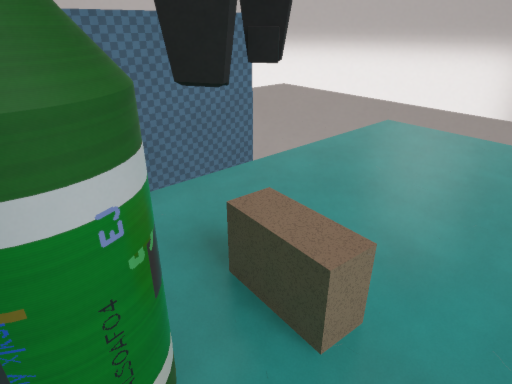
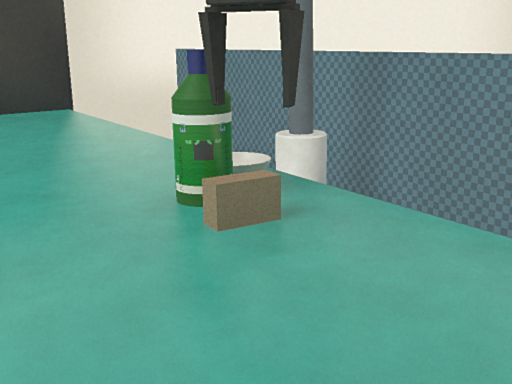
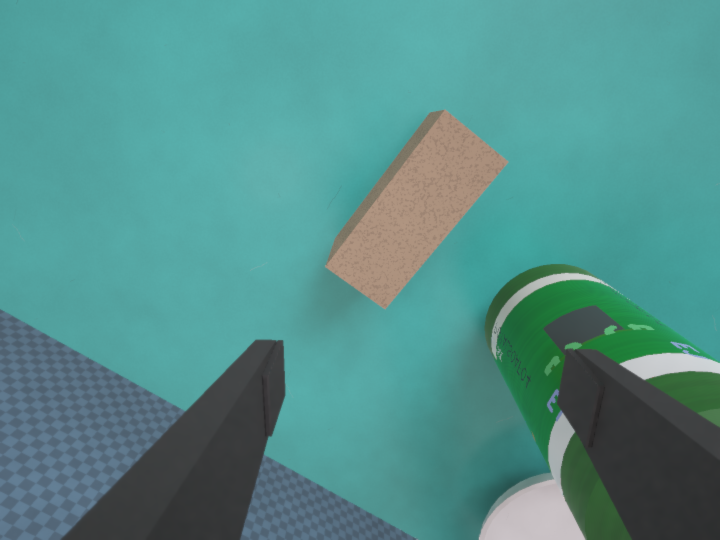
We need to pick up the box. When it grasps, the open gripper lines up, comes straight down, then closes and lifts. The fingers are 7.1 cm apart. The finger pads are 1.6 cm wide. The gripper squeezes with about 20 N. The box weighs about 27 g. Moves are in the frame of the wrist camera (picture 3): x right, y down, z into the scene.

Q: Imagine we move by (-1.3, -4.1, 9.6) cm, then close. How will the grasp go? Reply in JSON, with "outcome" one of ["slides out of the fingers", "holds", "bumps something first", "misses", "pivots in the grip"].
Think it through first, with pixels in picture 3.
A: Open fingertips: (292, 236) and (442, 240)
Their height above the table: 1.2 cm
Way in: clear.
The fingers overlap it by 3.5 cm from their tips.
Width at the pads: 4.5 cm
Once gripped, the pads press on it about 5° from head-on.
Weight: about 27 g
Center of mass: (408, 205), 2.2 cm horizontally from the middle of where it's gripped
The pads can hold that.
Answer: {"outcome": "holds"}
